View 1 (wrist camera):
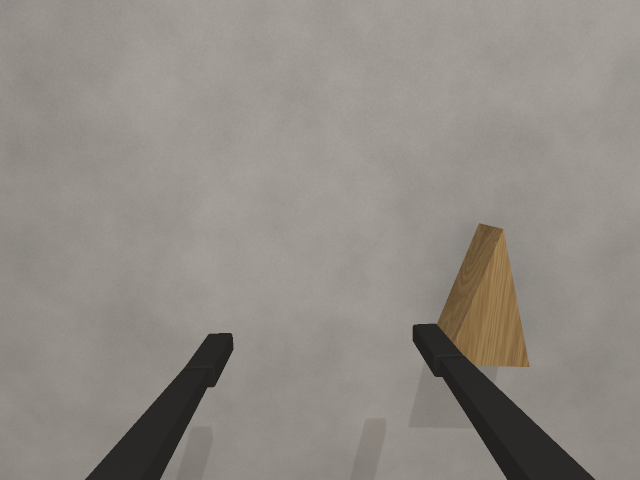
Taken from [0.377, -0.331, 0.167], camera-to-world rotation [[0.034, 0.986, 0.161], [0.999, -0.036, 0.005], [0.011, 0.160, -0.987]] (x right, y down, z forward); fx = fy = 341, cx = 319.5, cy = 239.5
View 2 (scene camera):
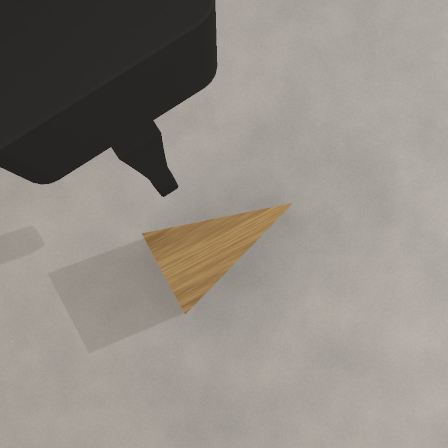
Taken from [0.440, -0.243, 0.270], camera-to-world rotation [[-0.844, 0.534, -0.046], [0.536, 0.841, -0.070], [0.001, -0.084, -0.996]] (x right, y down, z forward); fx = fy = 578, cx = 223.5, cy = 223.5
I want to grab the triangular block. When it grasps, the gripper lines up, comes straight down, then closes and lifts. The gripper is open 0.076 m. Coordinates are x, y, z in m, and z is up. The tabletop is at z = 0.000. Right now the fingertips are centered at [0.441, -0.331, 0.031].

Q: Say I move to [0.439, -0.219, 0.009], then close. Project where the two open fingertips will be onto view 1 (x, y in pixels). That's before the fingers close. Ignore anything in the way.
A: [474, 309] and [630, 302]

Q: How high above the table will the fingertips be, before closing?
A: 0.009 m

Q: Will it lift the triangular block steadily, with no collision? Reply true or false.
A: false
